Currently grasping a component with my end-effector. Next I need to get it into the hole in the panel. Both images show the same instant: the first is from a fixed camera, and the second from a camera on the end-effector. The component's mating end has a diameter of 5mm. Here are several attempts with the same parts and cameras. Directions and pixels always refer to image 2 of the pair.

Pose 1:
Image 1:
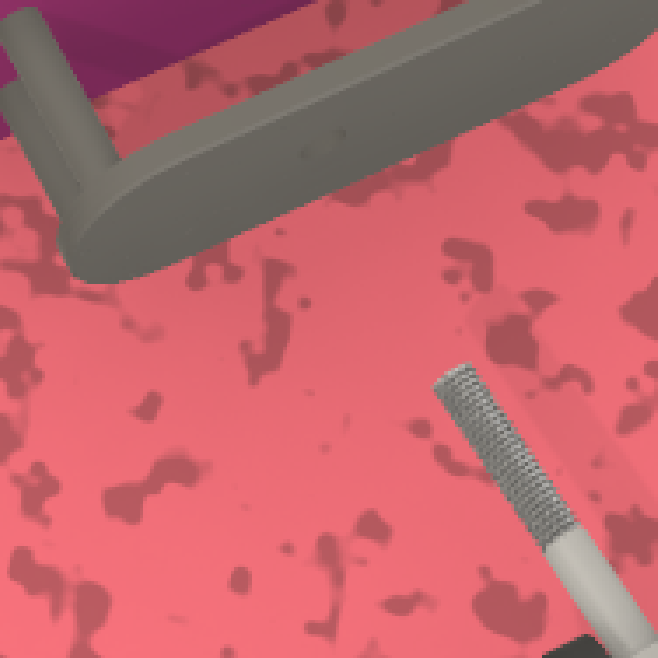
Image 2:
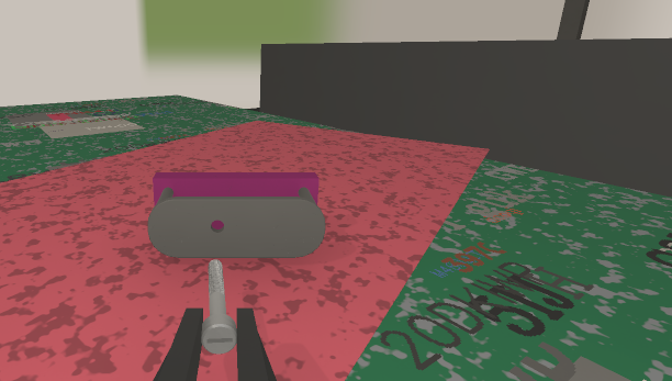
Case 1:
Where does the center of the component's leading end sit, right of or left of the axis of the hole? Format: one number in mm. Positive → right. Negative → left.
0.2
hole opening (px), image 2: (217, 226)

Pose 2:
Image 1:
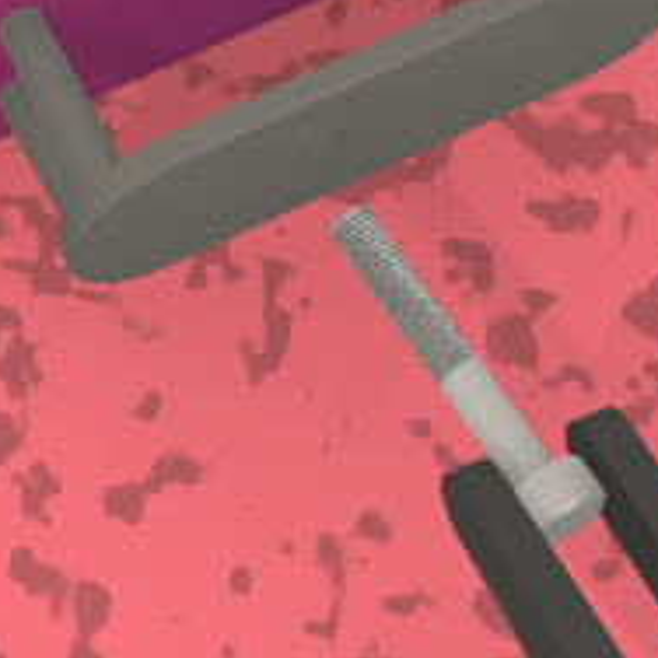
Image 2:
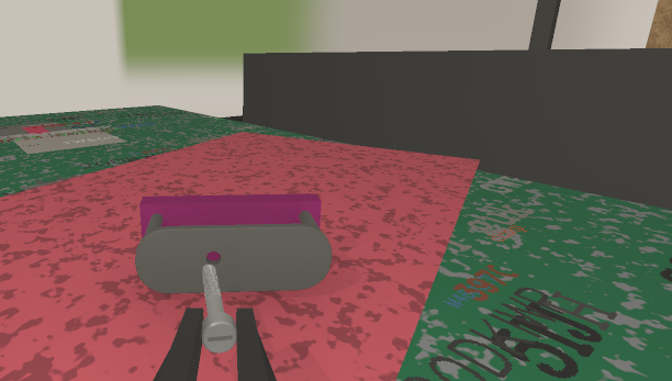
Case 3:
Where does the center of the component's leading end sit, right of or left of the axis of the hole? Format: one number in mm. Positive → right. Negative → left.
-1.8
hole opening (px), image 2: (213, 258)

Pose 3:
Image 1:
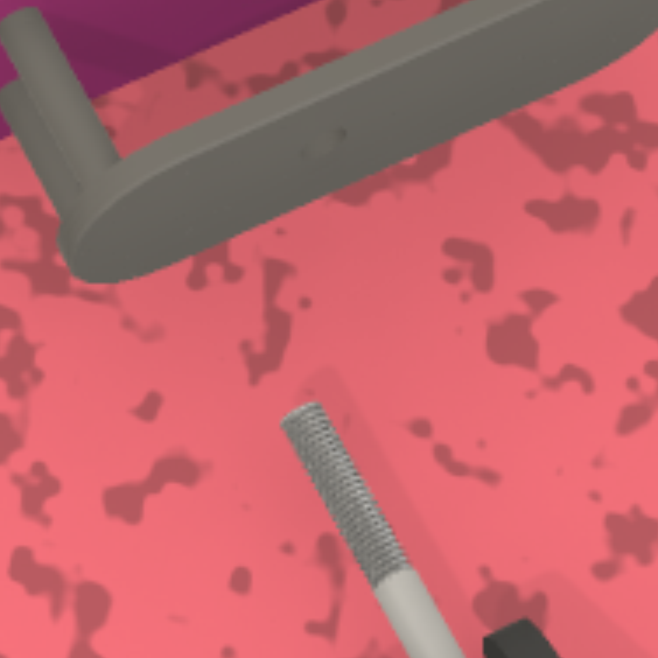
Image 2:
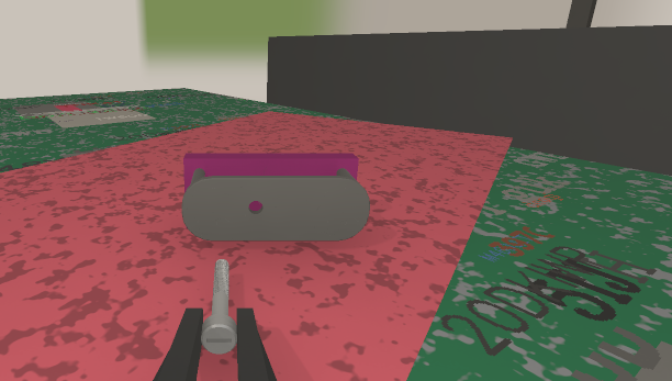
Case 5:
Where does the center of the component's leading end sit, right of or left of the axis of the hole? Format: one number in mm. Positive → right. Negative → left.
-13.5
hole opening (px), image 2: (255, 207)

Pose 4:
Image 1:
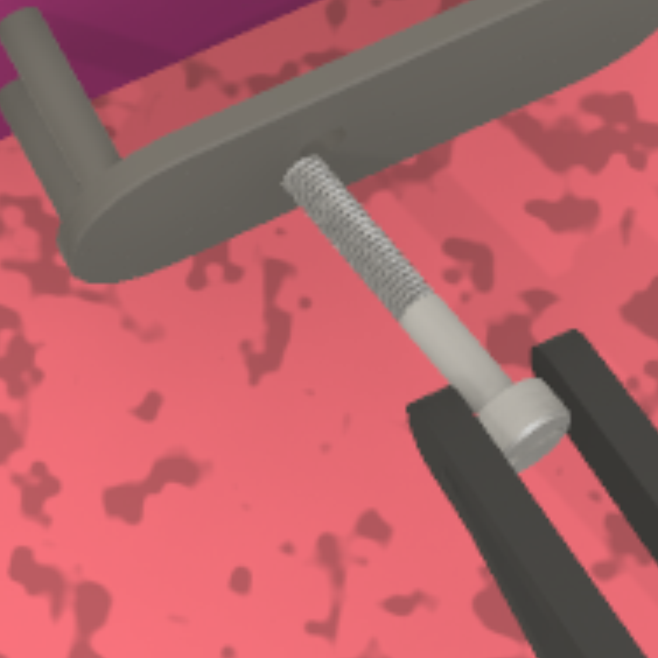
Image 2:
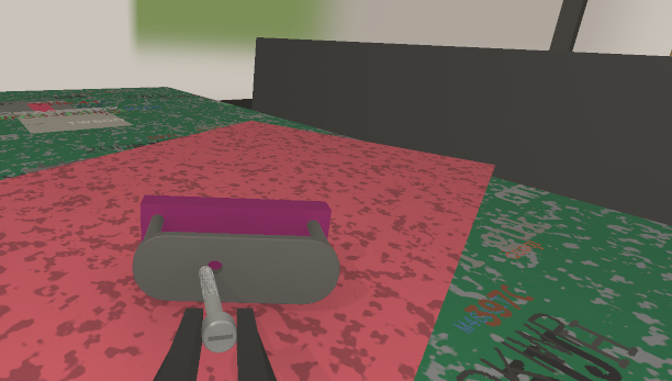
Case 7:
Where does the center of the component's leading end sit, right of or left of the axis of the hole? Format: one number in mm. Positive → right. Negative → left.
-3.2
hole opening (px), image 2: (214, 267)

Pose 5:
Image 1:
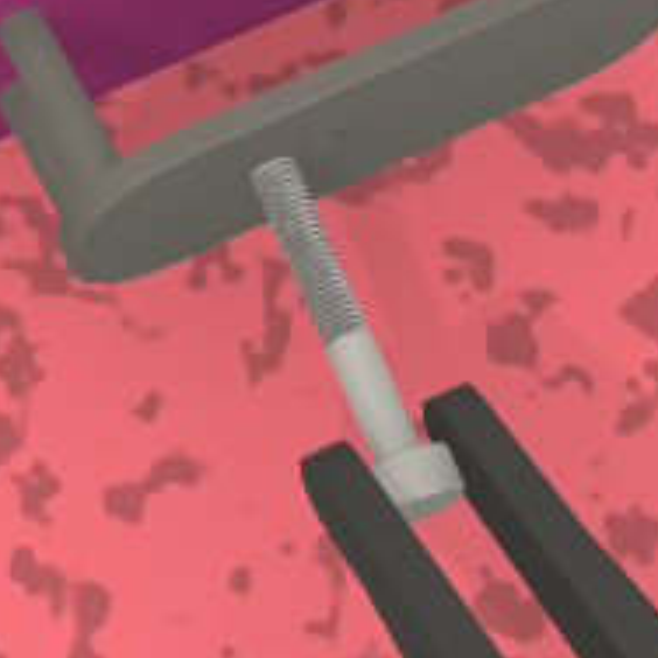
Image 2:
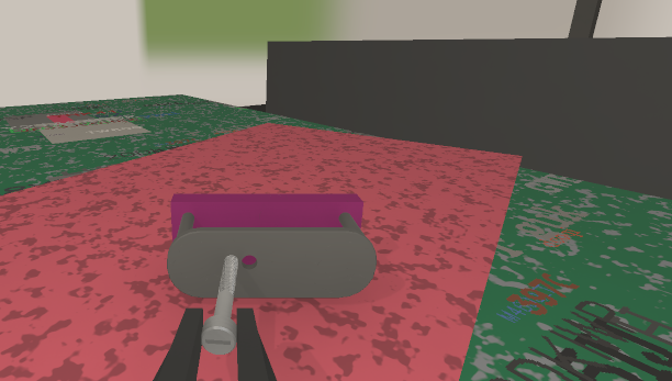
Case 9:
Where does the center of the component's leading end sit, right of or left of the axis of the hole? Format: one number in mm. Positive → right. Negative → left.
-6.2
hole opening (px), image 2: (249, 262)

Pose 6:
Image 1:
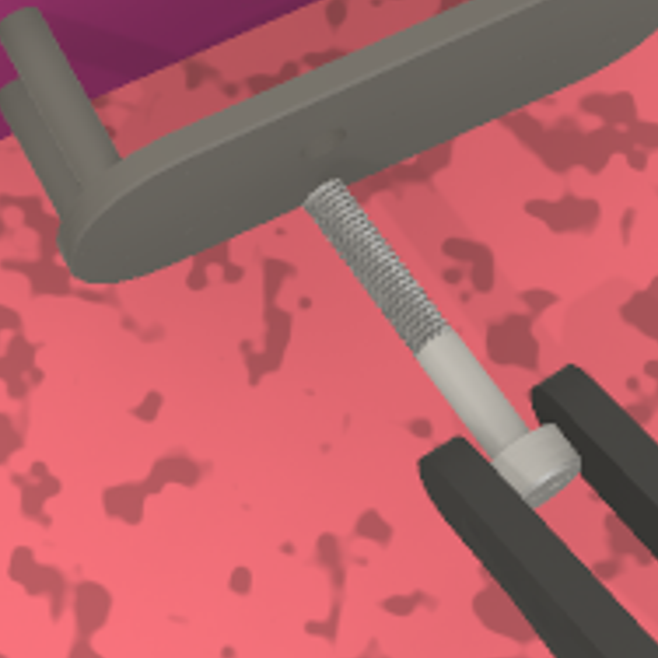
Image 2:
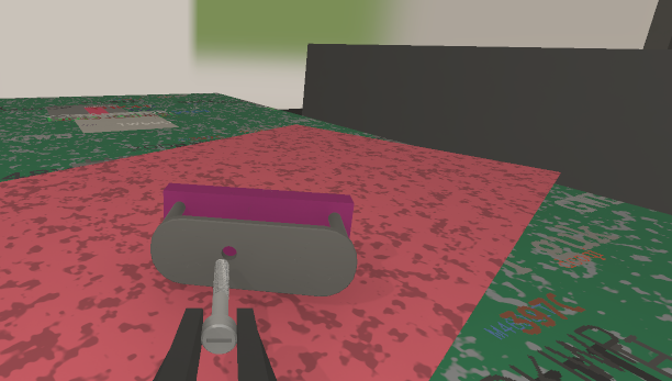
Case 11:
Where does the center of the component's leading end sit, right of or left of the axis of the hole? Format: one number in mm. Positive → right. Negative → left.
-1.5
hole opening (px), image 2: (229, 253)
